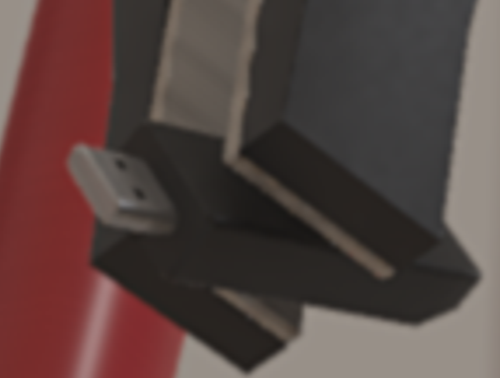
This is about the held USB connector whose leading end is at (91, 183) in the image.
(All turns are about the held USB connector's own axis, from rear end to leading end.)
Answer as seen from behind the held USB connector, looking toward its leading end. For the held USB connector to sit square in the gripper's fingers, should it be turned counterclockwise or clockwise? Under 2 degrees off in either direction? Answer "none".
counterclockwise
